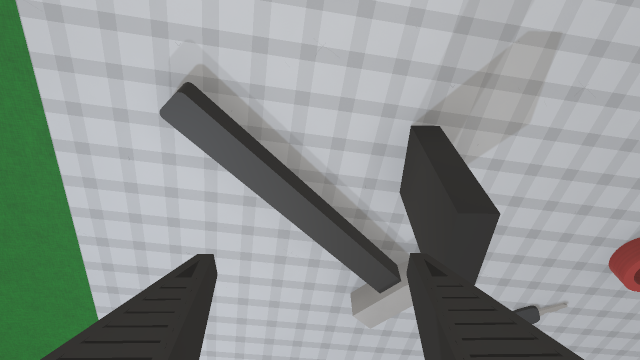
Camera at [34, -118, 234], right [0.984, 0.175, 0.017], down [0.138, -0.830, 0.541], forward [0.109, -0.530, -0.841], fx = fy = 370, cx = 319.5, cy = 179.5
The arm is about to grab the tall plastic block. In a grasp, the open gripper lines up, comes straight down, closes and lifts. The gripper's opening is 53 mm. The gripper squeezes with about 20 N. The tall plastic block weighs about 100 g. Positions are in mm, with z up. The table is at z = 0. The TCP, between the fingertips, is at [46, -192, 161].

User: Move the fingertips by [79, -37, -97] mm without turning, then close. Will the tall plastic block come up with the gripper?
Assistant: Yes

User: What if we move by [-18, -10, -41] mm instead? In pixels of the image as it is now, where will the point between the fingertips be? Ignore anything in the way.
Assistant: [261, 199]

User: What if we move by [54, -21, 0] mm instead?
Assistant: [466, 329]
